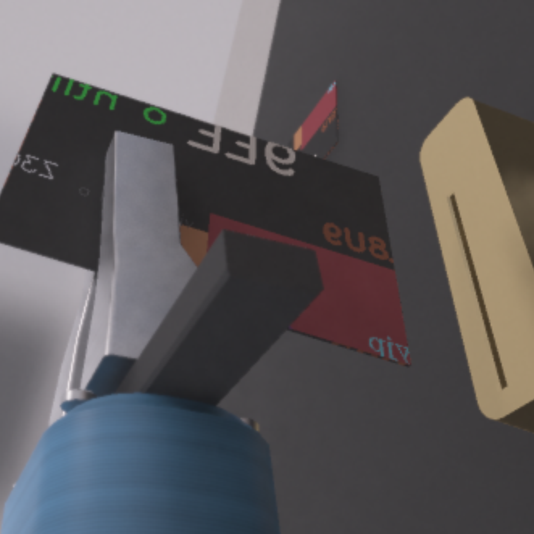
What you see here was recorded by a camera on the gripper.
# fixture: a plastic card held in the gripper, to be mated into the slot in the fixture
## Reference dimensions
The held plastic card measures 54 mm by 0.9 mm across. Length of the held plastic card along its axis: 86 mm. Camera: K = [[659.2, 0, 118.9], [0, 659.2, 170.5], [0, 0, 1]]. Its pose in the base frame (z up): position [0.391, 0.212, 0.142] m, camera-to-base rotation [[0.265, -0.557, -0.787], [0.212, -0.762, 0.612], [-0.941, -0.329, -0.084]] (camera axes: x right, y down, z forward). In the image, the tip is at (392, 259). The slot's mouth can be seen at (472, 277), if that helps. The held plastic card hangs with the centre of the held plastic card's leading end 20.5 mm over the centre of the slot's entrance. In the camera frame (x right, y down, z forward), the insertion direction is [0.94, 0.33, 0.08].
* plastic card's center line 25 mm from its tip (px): (286, 226)
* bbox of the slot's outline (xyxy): [448, 193, 504, 385]
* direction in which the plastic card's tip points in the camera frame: [0.95, 0.30, 0.05]
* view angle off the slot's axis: 56°
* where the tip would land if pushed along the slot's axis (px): (474, 288)

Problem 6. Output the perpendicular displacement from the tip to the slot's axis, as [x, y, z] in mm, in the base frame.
[-0.2, 2.9, 0.0]

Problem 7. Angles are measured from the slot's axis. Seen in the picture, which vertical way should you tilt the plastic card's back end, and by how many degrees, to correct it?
Up, 2°

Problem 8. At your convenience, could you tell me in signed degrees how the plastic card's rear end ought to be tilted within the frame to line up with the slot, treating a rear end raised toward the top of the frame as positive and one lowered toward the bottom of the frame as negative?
+2°

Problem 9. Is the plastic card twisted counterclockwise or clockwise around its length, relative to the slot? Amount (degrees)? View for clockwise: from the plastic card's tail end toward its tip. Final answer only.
1° counterclockwise

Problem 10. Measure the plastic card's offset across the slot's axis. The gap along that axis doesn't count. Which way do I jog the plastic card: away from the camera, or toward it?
away

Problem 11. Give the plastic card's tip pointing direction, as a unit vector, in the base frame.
[0.05, 0.01, -1.00]

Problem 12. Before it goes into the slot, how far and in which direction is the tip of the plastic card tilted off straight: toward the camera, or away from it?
2° toward the camera

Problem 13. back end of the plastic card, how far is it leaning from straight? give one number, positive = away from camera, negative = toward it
+2°

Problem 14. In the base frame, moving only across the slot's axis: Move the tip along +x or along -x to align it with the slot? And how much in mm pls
0.2 mm -x

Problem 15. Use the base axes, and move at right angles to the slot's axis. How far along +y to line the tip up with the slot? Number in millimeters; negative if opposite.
2.9
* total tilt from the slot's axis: 3°
